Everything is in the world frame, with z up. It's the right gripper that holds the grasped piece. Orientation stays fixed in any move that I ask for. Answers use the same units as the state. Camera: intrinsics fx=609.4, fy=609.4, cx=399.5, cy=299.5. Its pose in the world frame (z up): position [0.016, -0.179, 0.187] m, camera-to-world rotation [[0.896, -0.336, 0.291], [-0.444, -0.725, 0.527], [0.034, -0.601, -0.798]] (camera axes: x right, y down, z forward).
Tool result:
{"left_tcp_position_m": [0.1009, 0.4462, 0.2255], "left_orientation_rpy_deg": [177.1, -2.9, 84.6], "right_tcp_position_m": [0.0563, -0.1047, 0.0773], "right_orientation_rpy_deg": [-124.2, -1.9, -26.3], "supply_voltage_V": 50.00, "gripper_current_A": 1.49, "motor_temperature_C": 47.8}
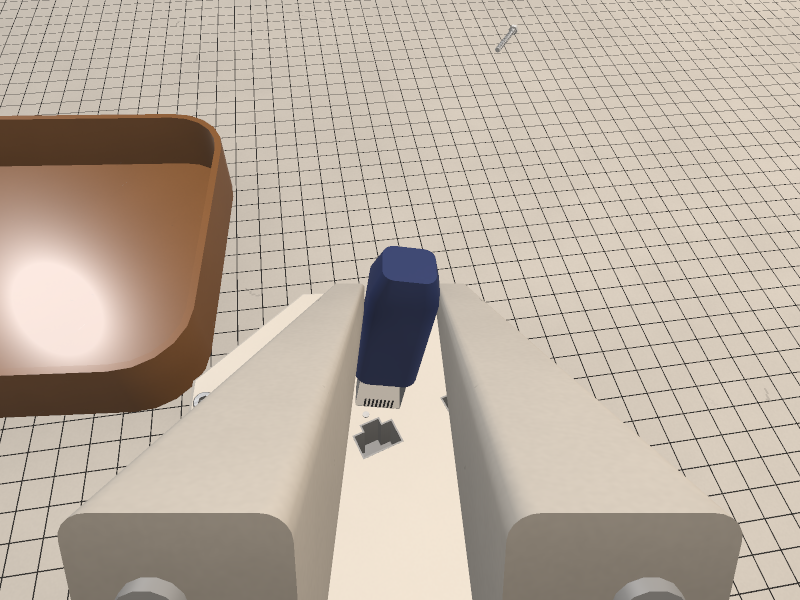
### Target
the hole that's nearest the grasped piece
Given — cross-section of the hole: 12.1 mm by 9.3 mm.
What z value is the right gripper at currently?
0.0773 m
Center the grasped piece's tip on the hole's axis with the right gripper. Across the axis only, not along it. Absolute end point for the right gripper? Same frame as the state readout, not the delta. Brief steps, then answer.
Now at [0.0563, -0.1047, 0.0773]
Move by [-0.0001, -0.0007, 0.0000]
x: 0.0563 - 0.0001 = 0.0562
y: -0.1047 - 0.0007 = -0.1054
z: 0.0773 + 0.0000 = 0.0773
=> [0.0562, -0.1054, 0.0773]
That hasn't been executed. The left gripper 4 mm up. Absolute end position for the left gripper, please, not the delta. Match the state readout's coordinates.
[0.1009, 0.4462, 0.2295]
